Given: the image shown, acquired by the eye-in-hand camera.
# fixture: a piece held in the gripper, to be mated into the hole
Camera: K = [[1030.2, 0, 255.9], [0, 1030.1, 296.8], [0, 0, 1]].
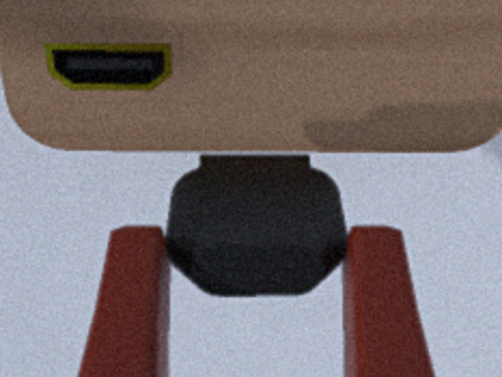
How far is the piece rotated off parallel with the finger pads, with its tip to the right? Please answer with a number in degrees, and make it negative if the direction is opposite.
-1
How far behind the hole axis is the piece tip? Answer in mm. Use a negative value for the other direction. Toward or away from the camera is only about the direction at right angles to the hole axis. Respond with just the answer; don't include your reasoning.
5.8
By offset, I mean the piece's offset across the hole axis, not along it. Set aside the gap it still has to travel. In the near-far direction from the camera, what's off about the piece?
It's too far from the camera.
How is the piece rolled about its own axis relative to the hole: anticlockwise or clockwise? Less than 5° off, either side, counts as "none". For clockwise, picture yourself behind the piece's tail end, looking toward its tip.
none
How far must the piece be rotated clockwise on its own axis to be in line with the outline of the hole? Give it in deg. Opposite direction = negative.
0
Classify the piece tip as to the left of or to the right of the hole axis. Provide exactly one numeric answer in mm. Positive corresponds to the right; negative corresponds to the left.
20.0
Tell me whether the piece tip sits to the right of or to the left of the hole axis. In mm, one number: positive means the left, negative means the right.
-20.0
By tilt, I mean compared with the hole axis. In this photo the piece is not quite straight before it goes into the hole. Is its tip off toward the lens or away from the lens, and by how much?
Away from the lens, 11°
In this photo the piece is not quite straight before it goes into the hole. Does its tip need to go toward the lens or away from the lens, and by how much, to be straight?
Toward the lens, 11°
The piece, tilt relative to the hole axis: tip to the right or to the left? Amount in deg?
right, 1°
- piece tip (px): (254, 169)
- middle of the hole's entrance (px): (109, 67)
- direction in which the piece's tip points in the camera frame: [-0.01, -0.52, 0.86]
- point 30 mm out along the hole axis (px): (80, 205)
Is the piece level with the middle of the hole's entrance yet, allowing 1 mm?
no
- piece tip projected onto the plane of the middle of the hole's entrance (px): (254, 122)
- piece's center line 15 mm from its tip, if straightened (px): (254, 243)
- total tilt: 11°
